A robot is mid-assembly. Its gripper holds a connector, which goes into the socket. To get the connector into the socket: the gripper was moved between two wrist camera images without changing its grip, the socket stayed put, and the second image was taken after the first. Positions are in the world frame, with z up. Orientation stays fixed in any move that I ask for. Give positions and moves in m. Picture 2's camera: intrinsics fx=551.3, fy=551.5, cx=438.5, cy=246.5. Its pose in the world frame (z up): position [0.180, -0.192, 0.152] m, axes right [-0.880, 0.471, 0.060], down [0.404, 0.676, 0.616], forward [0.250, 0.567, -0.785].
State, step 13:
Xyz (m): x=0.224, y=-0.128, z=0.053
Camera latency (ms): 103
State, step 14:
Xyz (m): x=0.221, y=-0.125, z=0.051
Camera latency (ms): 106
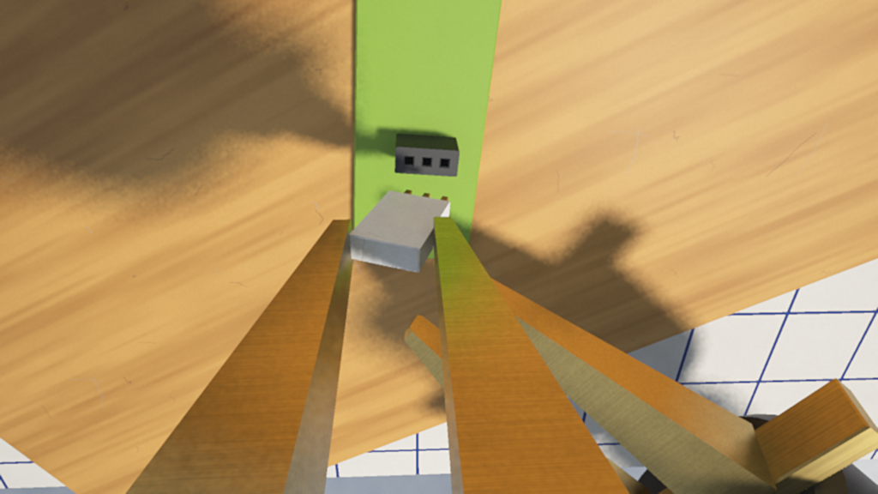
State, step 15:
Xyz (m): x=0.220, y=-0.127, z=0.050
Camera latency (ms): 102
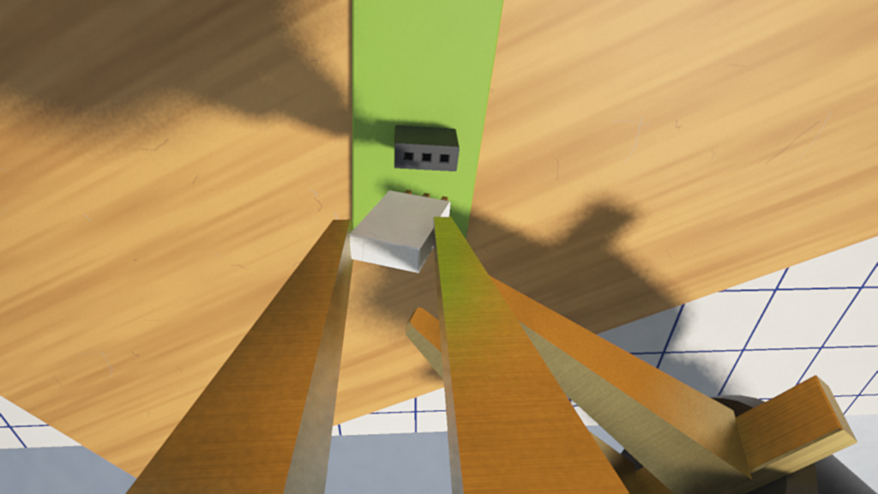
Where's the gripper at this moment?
x=0.220, y=-0.127, z=0.050
